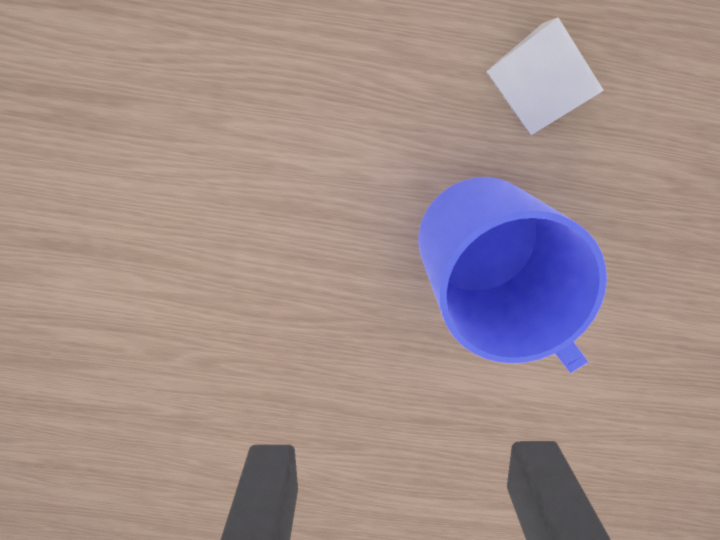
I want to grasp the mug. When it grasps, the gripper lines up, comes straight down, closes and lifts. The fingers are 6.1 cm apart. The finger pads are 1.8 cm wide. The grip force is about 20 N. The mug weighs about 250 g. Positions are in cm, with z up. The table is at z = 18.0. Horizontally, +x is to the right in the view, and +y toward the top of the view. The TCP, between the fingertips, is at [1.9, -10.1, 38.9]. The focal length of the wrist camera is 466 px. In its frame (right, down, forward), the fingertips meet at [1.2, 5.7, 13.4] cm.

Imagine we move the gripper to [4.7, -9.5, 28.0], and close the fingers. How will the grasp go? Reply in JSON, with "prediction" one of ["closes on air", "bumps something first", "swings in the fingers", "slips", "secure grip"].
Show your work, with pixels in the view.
Open fingertips: [380, 295] and [502, 293]
Their height above the table: 10.0 cm
Way in: clear.
Between the pads: nothing. They close 0.4 cm short of it.
Answer: {"prediction": "closes on air"}

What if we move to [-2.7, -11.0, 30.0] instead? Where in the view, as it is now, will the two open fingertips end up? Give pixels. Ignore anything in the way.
[225, 341] and [354, 339]

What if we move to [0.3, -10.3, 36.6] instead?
[260, 421] and [442, 418]

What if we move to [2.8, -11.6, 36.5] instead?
[334, 448] and [510, 445]

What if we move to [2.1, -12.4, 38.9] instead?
[309, 528] and [509, 526]
